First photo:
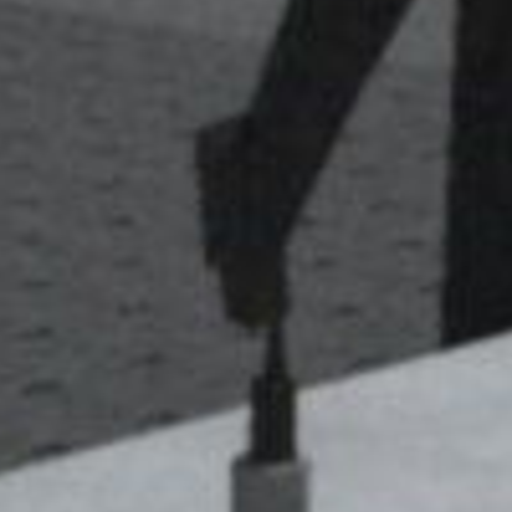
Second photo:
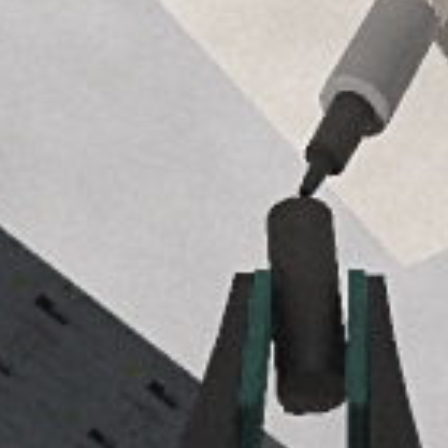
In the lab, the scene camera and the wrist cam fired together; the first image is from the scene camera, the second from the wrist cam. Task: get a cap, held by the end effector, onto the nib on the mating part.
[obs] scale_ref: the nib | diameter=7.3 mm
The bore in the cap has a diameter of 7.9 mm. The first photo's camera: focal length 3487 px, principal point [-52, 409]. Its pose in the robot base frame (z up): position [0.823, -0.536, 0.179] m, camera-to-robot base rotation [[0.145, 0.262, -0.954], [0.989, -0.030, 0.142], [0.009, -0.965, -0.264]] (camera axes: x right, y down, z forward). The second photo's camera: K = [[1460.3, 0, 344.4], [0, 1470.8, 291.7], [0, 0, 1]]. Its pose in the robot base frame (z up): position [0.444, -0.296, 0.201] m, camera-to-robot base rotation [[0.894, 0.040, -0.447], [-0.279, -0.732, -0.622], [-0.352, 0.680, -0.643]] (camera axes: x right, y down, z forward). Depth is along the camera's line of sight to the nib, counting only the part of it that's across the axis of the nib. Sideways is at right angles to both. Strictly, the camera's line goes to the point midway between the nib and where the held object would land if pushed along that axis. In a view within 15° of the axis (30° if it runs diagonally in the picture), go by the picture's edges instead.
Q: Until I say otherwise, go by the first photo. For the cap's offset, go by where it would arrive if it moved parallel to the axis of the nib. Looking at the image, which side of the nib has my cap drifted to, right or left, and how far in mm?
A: Left, 3.0 mm
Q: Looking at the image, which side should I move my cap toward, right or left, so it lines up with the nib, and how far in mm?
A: Right, 3.0 mm
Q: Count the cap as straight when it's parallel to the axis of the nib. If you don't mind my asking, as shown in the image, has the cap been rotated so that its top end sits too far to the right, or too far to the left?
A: Its top end sits 5° too far to the left.
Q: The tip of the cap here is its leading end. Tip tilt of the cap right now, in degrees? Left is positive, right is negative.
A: -5°
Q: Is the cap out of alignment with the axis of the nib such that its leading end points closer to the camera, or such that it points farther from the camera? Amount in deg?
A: 25° farther
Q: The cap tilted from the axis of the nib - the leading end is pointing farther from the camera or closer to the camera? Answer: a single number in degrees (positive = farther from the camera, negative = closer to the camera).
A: 25
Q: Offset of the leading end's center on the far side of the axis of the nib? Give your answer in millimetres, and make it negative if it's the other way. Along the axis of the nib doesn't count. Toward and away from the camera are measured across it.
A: 0.2
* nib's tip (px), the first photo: [276, 324]
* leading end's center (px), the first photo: [256, 309]
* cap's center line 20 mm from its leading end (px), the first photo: [248, 199]
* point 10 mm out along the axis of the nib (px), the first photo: [278, 257]
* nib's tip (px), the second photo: [304, 194]
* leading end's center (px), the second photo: [299, 218]
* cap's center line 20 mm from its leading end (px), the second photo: [308, 325]
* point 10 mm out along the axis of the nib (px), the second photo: [278, 239]
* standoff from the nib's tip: 2.1 mm
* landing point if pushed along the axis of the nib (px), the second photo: [304, 208]
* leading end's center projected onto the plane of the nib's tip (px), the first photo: [255, 323]
